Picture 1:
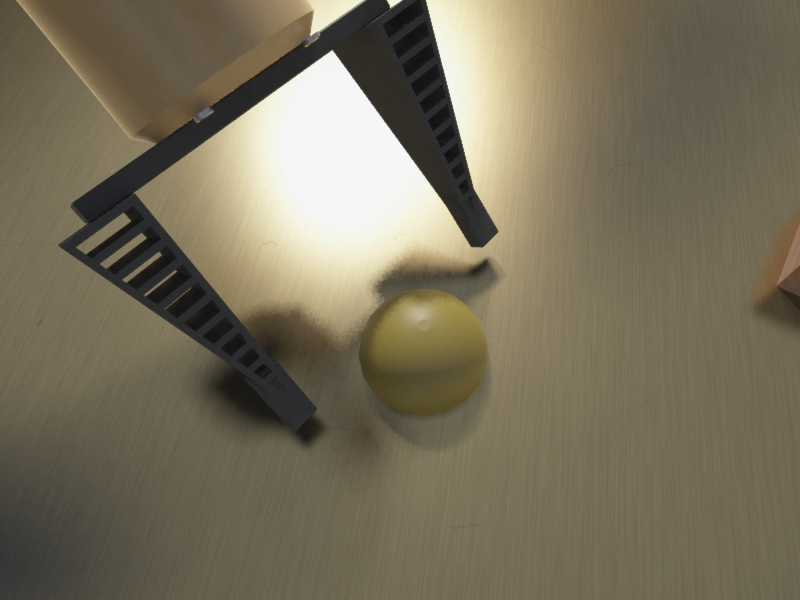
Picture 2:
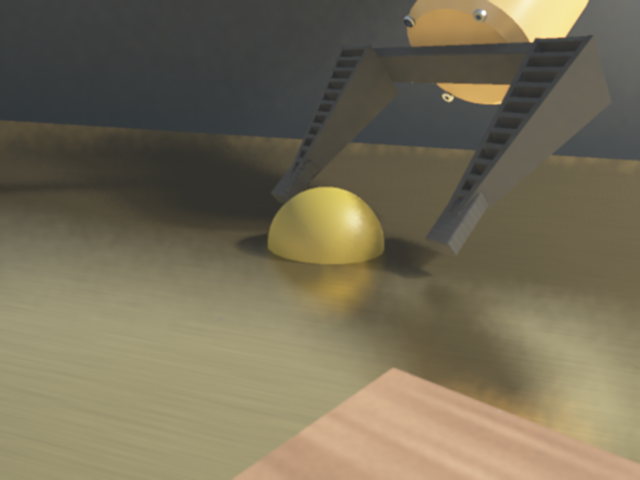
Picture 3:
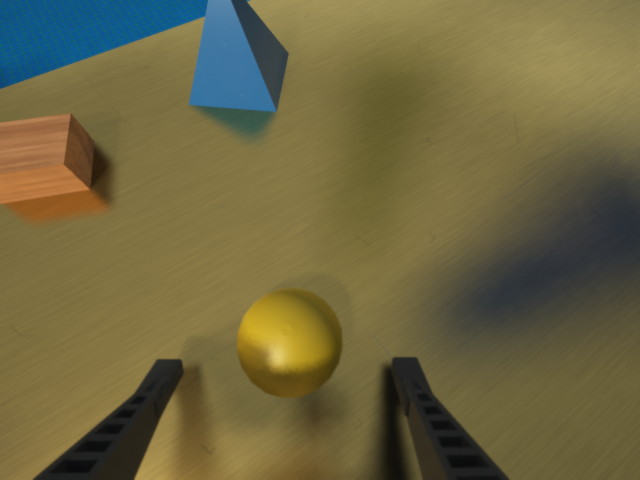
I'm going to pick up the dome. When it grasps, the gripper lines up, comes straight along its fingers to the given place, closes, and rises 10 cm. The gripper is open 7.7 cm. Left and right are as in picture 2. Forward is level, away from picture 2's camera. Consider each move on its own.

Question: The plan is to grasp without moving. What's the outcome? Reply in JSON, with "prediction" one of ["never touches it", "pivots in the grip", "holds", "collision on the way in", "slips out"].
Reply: {"prediction": "slips out"}

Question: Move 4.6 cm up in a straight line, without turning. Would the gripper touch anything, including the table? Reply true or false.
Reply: false

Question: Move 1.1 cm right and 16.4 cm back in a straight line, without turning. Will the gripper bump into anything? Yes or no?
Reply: Yes
